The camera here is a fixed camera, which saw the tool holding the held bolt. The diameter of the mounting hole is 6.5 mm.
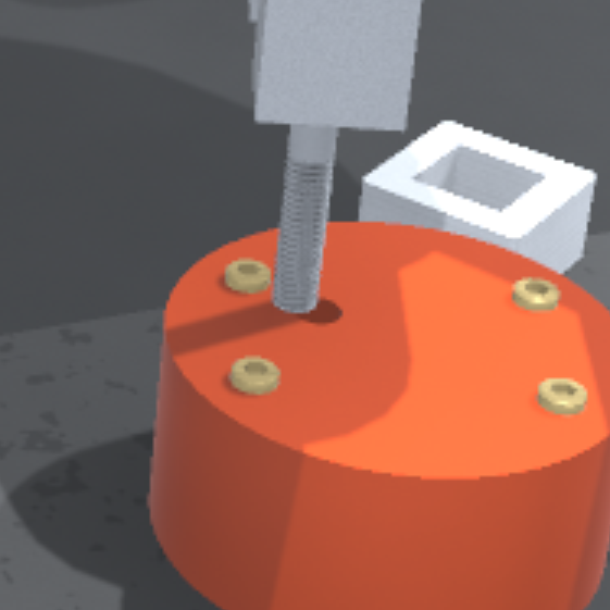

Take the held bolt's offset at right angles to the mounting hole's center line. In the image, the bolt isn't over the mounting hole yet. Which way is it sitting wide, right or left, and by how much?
Left, 3.0 mm
